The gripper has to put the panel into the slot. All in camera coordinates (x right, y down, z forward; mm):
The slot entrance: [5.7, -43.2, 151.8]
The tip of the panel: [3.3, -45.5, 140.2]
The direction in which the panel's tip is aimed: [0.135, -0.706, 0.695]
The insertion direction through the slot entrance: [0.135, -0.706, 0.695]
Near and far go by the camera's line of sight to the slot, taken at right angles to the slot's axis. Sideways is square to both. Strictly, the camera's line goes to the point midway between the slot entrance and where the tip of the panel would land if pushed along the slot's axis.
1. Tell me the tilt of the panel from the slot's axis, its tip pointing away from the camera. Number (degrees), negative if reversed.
0
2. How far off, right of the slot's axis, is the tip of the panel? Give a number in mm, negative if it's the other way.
-3.3
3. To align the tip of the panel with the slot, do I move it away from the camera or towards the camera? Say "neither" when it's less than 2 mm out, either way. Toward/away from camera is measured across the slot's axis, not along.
Away
